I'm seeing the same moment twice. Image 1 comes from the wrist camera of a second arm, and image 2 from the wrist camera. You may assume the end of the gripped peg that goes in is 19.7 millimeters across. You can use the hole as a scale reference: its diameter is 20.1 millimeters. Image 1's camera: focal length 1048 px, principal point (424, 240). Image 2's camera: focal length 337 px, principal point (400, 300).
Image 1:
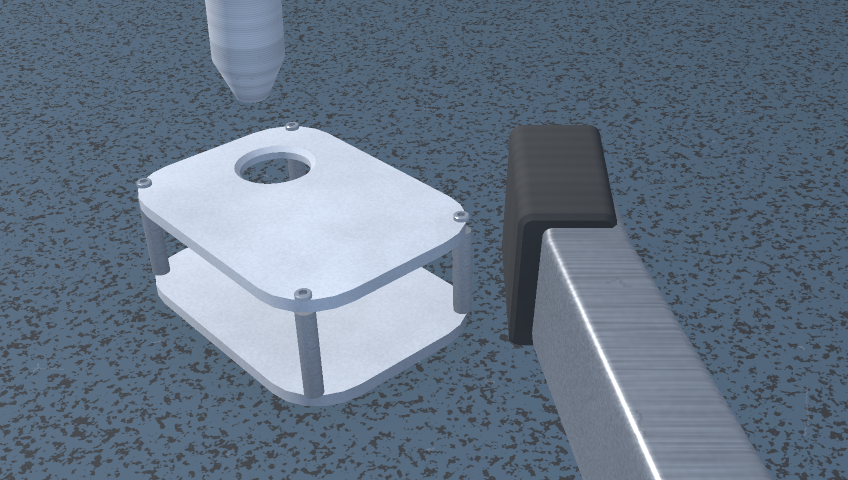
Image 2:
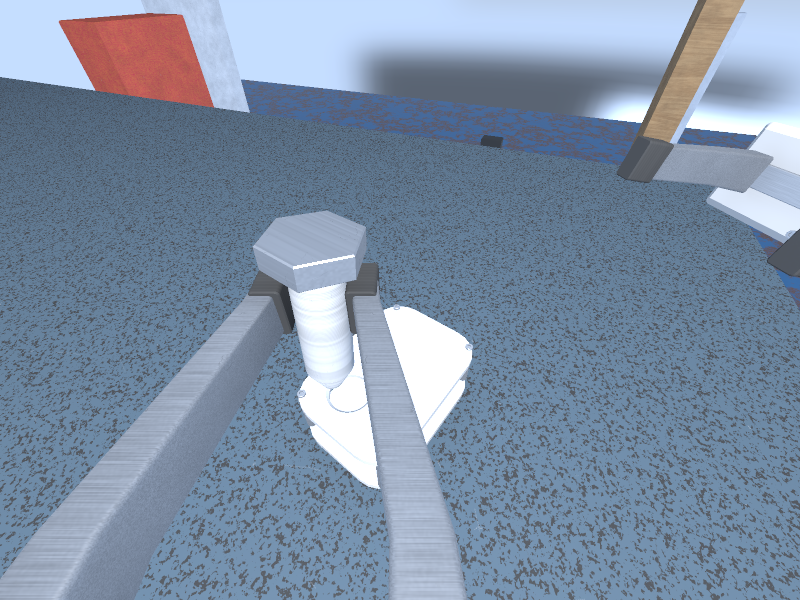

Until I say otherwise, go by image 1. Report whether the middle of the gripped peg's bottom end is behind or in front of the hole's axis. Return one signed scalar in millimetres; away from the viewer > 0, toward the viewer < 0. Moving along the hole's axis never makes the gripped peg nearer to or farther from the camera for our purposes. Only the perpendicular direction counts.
6.7

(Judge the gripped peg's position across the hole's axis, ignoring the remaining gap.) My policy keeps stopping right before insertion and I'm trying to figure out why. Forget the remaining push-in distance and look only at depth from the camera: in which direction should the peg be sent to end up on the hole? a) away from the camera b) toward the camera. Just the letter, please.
b

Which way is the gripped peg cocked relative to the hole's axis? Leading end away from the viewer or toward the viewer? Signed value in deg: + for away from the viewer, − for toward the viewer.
4

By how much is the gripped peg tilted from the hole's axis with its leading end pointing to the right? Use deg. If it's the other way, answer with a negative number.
-2

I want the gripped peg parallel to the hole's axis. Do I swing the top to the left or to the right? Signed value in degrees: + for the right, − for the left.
-2
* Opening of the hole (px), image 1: (275, 164)
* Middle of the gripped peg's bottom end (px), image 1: (252, 95)
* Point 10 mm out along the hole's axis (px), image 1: (271, 132)
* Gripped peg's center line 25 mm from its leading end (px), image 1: (244, 10)
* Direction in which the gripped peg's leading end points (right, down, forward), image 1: [-0.01, 0.82, 0.58]
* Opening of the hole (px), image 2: (349, 390)
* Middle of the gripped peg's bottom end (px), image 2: (332, 380)
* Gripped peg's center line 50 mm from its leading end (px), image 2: (320, 290)
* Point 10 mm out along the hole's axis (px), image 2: (347, 379)
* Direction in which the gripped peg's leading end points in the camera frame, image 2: [-0.05, 0.76, 0.65]
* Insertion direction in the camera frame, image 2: [0.00, 0.72, 0.69]
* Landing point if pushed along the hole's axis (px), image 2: (338, 402)
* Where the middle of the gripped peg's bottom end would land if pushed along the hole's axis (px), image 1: (260, 154)
